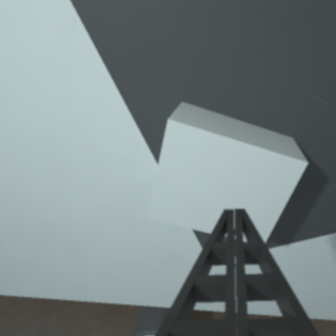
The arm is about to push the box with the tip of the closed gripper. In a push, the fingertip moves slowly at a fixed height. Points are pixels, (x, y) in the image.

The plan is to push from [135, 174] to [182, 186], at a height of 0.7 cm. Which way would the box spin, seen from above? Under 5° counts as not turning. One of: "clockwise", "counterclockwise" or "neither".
counterclockwise
